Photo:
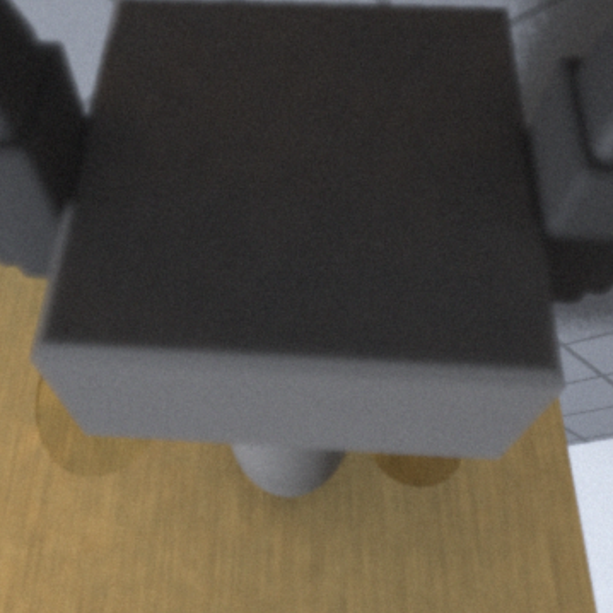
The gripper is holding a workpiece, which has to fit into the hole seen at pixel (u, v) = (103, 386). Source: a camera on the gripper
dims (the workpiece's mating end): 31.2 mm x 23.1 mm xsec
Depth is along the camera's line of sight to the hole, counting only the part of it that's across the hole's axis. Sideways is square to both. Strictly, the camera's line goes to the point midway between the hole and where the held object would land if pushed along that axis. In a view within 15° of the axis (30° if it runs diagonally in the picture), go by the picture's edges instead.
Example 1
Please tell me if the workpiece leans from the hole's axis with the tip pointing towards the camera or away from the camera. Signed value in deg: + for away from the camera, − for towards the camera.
+1
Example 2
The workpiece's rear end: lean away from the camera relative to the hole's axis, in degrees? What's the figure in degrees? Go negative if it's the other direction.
-1
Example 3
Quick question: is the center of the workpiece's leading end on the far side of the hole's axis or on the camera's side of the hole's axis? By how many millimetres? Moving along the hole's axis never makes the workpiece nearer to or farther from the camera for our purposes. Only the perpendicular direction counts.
22.9 mm to the camera's side
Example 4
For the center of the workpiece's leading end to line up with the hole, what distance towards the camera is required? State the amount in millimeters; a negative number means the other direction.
-22.9
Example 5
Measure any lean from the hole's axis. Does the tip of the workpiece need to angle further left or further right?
Further right
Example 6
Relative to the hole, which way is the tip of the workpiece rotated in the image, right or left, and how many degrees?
Left, 2 degrees
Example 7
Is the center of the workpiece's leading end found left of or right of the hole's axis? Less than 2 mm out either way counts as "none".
right
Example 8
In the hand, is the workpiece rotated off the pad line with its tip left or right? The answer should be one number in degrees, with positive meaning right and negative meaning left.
0
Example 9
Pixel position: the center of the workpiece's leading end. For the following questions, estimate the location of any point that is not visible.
(290, 409)
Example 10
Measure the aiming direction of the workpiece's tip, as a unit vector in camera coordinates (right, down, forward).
[0.02, 0.52, 0.86]
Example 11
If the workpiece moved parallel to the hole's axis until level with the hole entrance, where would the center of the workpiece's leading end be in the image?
(291, 424)
